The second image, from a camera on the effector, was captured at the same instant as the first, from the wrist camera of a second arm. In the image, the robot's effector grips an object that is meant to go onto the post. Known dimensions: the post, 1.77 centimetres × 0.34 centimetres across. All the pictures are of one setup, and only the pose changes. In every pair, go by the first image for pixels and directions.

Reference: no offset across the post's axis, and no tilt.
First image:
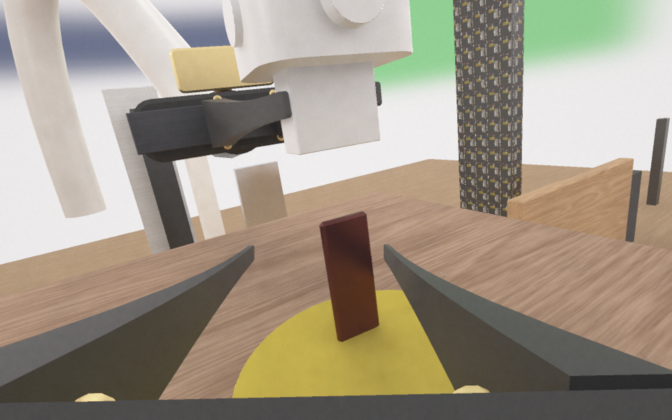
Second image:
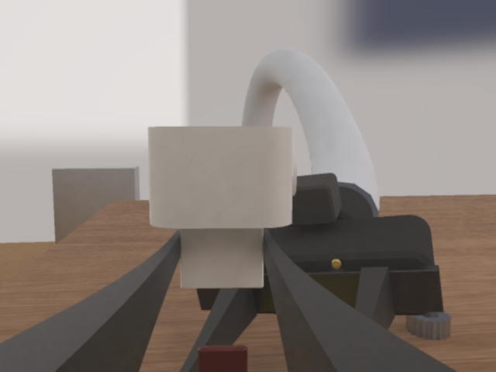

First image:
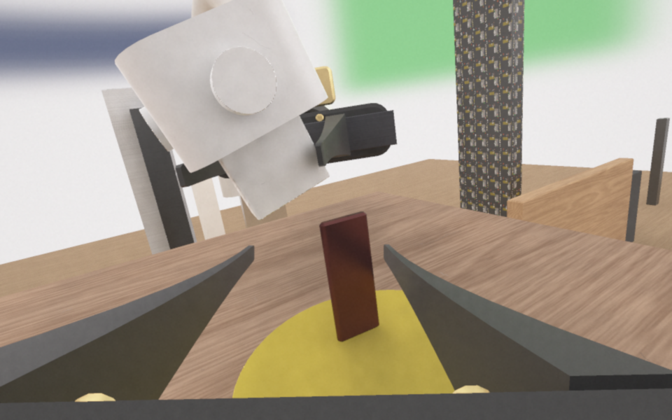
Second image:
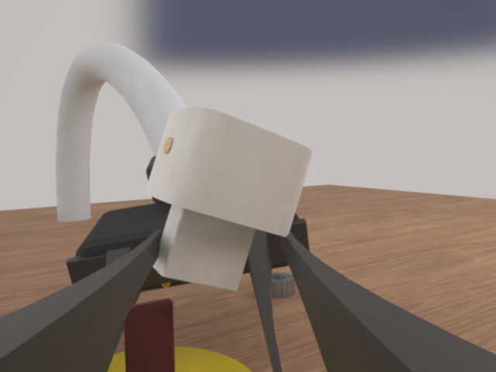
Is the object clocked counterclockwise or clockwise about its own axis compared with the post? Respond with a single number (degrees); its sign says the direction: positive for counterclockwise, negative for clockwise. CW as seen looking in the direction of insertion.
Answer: -1
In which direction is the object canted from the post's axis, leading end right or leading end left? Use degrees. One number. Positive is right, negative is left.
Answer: 19
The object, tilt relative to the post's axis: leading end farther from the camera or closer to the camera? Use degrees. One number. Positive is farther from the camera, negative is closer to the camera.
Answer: 6
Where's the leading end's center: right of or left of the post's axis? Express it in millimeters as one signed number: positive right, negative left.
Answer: -16.4
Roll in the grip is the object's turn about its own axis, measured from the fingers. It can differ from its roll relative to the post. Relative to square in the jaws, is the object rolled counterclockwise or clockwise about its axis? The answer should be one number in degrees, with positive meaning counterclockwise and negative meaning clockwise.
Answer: 25
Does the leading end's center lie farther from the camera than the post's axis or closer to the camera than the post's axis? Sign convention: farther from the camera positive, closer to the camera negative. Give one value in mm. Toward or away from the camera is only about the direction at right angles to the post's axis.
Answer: 5.4
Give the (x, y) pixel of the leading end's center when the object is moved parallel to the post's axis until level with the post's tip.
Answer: (295, 220)
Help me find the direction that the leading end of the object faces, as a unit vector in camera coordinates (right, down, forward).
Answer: [0.43, 0.82, 0.37]

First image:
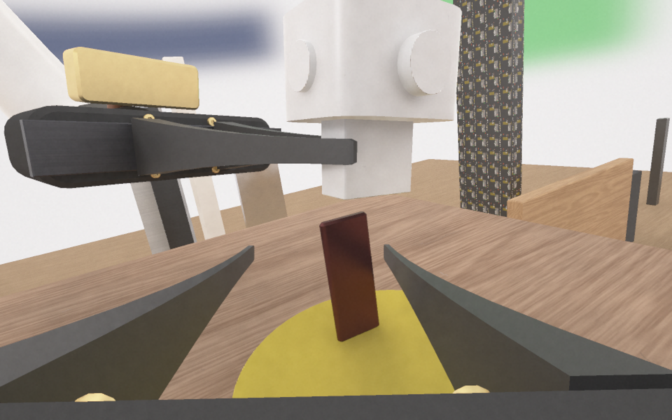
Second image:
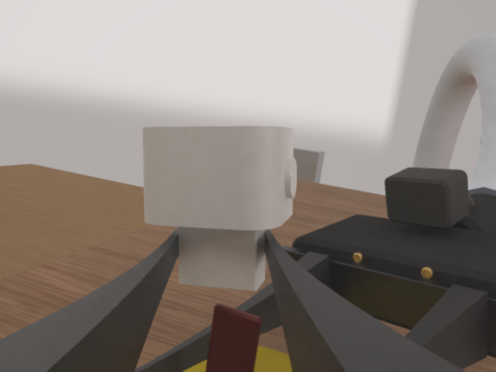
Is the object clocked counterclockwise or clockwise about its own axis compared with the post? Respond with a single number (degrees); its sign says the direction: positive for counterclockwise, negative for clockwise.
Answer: 9
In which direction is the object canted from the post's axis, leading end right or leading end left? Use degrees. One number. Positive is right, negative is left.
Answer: -8
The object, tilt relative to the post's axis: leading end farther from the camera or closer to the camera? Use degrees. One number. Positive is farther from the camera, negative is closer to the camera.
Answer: -4
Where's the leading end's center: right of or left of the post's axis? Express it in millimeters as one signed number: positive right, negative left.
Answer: 9.0
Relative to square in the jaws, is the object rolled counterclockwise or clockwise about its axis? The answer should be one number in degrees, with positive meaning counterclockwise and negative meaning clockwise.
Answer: -17
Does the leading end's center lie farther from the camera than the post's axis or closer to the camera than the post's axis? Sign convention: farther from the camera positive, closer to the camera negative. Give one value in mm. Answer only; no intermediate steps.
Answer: 1.0
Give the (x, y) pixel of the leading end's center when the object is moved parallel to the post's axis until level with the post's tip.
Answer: (369, 212)
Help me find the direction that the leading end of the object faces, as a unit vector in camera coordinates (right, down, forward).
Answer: [0.00, 0.98, 0.21]

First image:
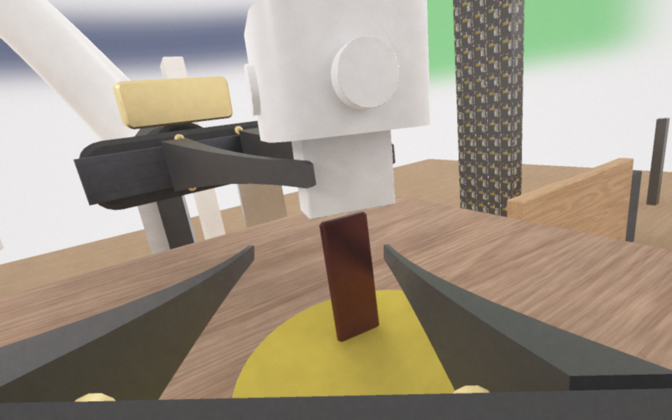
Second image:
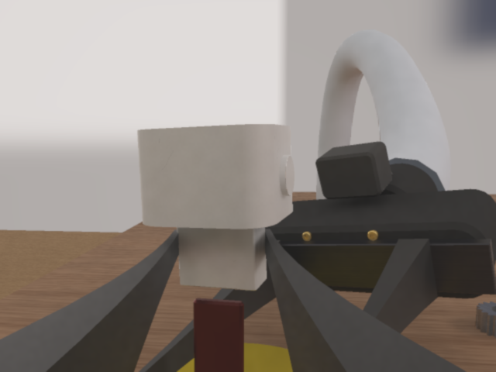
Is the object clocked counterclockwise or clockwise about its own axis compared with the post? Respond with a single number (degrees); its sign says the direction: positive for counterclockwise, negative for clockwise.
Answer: -7
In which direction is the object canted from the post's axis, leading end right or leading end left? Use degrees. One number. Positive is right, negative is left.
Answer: -2
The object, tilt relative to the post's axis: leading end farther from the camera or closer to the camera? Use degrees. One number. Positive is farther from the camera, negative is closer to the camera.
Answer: -1
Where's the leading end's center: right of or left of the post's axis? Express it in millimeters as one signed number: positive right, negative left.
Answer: 1.8
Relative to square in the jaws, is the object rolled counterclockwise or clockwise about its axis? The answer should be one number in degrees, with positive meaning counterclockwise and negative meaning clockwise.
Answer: -20
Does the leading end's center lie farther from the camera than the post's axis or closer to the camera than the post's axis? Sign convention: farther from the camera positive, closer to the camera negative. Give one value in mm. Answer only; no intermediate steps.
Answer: -5.2
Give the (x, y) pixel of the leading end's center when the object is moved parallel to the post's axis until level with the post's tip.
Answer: (349, 220)
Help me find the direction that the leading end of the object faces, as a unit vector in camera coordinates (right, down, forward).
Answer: [0.10, 0.96, 0.26]
